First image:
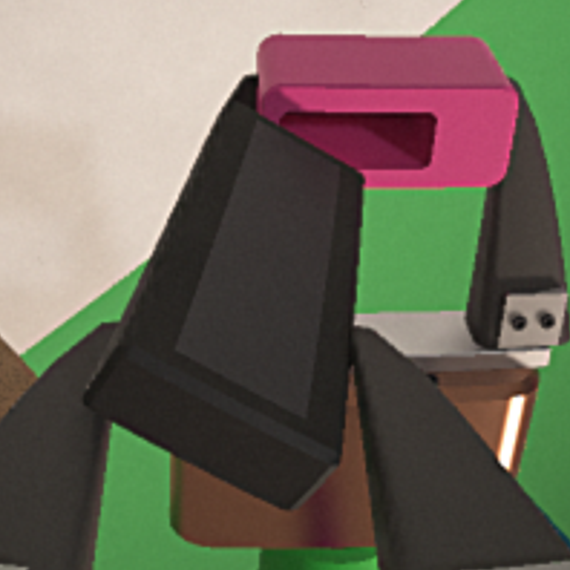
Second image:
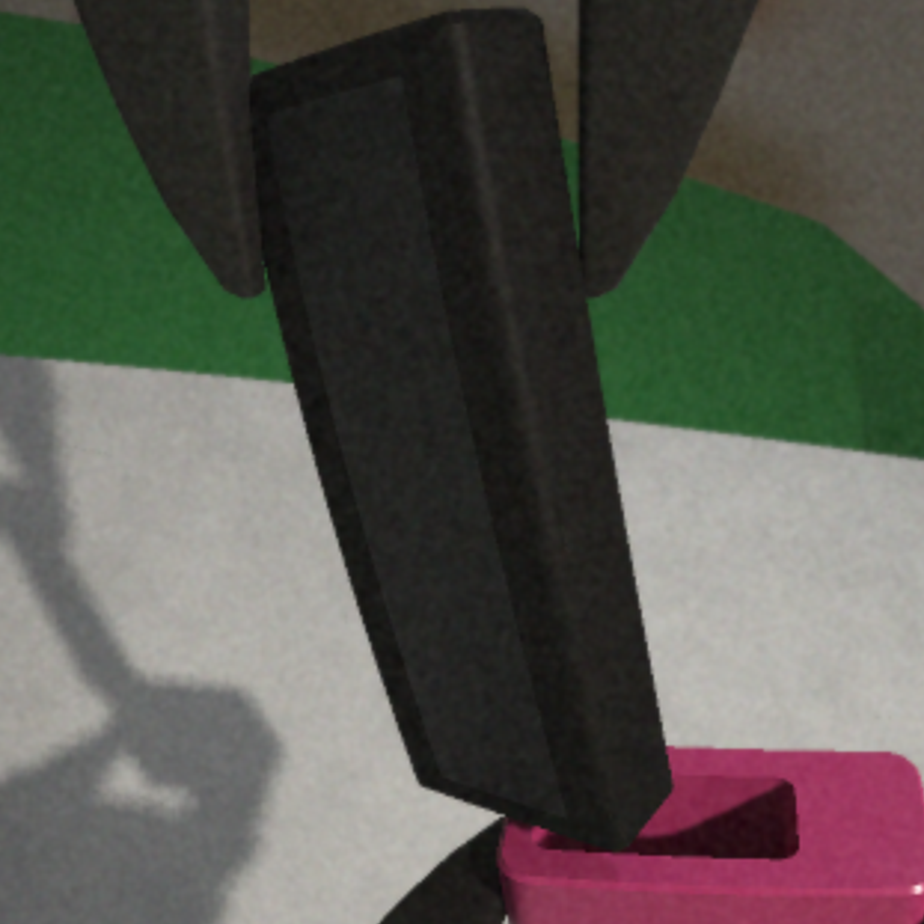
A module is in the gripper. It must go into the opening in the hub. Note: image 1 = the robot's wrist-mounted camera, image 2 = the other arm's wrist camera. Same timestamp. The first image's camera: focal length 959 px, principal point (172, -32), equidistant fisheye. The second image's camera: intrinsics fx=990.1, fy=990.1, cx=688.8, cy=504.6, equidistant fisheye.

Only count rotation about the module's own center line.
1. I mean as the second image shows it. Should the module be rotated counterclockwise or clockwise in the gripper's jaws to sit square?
Counterclockwise
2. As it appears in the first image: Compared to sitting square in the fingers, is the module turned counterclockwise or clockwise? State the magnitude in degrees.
Clockwise, 27°
